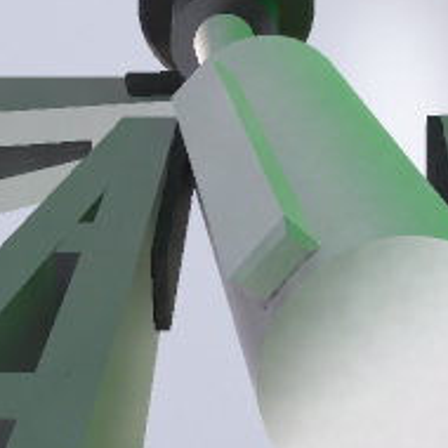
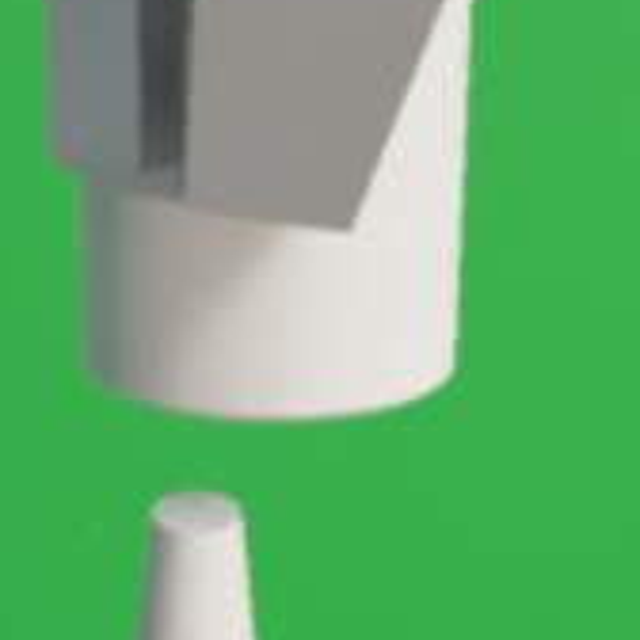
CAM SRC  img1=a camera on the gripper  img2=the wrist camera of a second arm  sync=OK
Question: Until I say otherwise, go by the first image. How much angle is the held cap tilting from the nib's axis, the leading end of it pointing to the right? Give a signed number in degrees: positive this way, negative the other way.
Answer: -8
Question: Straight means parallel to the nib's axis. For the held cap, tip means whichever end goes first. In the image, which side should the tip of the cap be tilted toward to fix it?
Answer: Right
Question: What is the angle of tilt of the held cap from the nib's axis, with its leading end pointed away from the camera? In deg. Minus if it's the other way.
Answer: +1
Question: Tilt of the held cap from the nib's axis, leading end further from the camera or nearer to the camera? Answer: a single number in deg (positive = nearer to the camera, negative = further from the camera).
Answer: -1
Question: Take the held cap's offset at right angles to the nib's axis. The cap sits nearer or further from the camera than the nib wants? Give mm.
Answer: Further, 3 mm.
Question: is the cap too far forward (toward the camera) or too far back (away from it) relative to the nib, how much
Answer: too far back, 3 mm
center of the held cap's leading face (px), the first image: x=265, y=118
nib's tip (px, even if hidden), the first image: x=223, y=72
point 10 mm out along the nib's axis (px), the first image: x=221, y=108
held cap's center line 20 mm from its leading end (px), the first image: x=312, y=208
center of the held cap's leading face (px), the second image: x=266, y=363
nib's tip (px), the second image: x=196, y=512
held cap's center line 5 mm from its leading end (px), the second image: x=268, y=233
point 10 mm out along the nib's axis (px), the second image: x=200, y=261
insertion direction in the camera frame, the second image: [-0.01, 0.89, 0.46]
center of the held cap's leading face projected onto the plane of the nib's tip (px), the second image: x=262, y=469
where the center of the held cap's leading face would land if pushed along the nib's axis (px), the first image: x=264, y=102
